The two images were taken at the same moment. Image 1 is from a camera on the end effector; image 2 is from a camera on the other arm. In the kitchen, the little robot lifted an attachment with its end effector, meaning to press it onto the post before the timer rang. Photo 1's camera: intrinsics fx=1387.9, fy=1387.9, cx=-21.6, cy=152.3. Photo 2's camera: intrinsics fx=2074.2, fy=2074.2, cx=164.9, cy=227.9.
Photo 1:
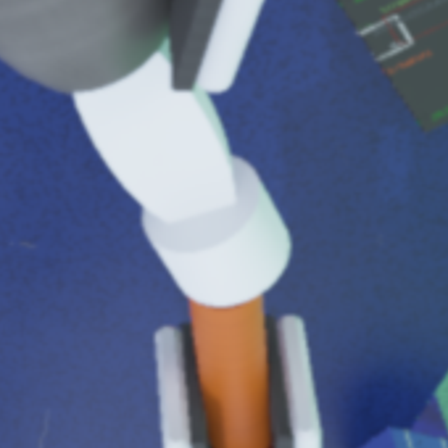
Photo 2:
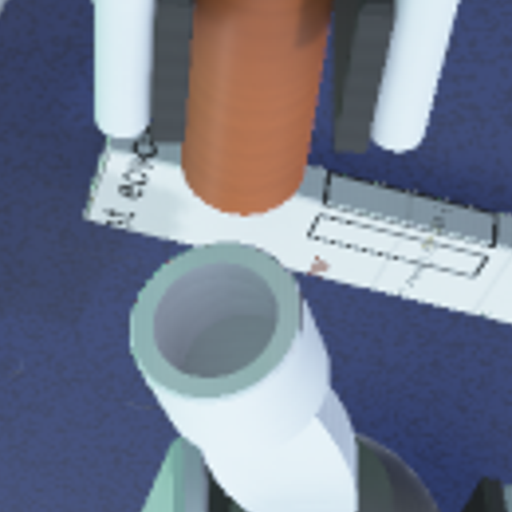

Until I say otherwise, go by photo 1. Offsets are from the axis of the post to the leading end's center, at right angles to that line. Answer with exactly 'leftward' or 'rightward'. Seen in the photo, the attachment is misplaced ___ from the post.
rightward
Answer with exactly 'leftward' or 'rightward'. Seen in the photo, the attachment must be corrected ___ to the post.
leftward
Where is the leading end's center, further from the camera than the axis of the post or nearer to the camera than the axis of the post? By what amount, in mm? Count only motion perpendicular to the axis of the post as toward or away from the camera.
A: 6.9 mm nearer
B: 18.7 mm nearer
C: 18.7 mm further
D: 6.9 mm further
A
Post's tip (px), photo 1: (223, 280)
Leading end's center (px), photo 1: (232, 257)
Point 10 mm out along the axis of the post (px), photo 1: (218, 231)
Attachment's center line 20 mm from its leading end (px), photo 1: (171, 154)
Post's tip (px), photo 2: (243, 161)
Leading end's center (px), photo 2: (215, 319)
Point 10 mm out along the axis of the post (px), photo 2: (235, 225)
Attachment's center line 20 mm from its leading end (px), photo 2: (267, 421)
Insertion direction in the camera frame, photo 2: [0.03, -0.48, -0.88]
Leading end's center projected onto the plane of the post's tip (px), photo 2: (223, 240)
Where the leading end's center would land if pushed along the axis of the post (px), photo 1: (238, 322)
